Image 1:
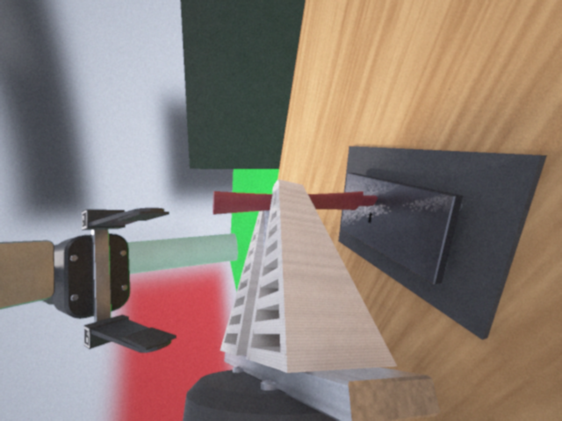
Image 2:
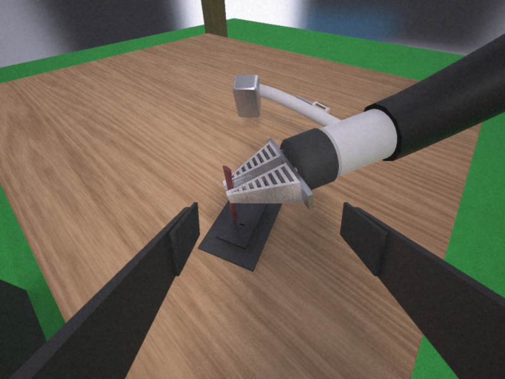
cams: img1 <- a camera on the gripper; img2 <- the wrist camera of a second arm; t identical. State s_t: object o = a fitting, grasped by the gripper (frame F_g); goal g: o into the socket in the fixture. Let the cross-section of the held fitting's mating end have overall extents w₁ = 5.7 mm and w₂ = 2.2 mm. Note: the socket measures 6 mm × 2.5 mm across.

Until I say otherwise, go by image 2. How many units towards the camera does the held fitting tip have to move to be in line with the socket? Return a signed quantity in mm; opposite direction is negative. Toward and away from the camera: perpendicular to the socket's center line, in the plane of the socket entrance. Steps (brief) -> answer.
Image 2: tip at x=235, y=220, socket at x=242, y=224
Image 1: tip at x=374, y=200, socket at x=370, y=217
Let g be the gap along the axis, d the offset away from image 2's camera, and s the offset to the right in image 2
s ≈ -7.8 mm
In image 2 it looks 5.7 mm out along the axis: 0.55 g + 0.83 d + 0.02 s = 5.7
In image 1 it looks -3.0 mm out along the axis: 0.77 g - 0.63 d - 0.11 s = -3.0
Solving: g = 0.5 mm, d = 6.7 mm
Final answer: 6.7
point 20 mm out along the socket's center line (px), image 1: x=338, y=220
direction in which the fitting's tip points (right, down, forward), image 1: [0.94, -0.03, 0.35]
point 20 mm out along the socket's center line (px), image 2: x=241, y=214
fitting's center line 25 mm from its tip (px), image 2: x=233, y=207
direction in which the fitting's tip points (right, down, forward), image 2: [0.03, 0.69, 0.73]
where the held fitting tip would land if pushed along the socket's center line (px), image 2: x=235, y=220
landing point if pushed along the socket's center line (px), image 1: x=375, y=200
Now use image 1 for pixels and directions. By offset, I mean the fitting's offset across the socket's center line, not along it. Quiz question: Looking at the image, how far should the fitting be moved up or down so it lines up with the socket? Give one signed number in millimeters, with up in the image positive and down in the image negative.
-9.0 mm
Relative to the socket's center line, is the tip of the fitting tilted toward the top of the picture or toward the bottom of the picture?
down
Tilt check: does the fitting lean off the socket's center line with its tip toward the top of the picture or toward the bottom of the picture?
down
